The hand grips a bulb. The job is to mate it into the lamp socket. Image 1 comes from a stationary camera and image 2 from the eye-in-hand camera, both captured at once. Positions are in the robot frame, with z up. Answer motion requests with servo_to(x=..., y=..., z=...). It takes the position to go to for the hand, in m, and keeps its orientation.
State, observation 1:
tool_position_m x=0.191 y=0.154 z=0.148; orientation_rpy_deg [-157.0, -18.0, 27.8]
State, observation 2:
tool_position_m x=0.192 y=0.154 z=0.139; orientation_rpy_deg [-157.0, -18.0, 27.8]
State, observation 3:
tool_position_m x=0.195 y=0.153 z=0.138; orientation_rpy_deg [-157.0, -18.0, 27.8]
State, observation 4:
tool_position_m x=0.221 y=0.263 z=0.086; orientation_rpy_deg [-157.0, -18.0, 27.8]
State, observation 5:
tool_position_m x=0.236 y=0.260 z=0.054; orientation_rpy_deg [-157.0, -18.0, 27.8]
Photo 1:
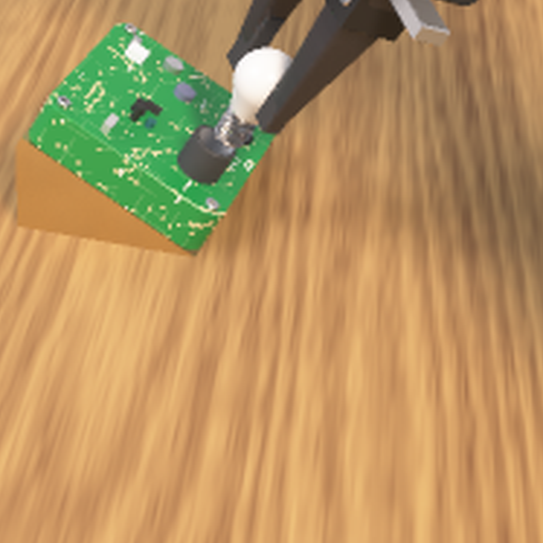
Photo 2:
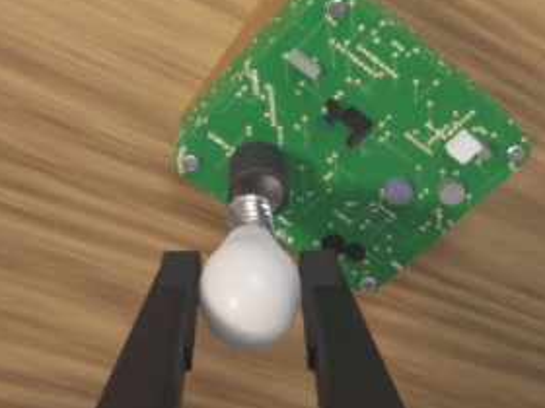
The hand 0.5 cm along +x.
servo_to(x=0.241, y=0.260, z=0.054)
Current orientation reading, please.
[-157.0, -18.0, 27.8]
